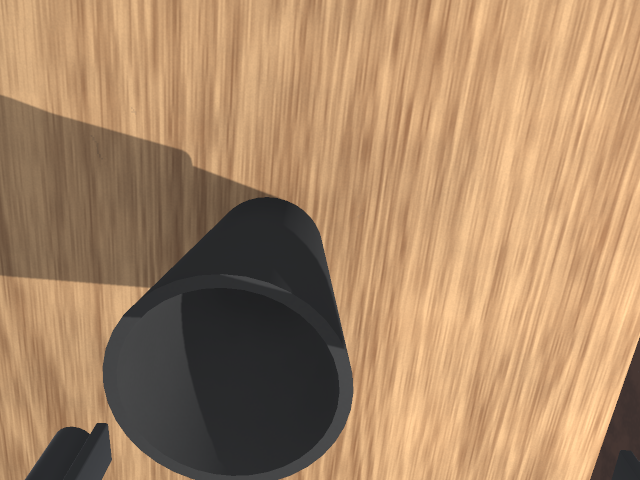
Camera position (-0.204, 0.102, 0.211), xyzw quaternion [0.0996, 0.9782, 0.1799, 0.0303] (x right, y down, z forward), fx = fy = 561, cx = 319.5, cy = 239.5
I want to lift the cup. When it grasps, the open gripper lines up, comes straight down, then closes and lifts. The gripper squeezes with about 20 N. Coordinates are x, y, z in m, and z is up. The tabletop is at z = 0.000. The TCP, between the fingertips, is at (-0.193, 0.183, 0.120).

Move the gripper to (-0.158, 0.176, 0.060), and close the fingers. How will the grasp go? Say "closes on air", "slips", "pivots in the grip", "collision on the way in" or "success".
success
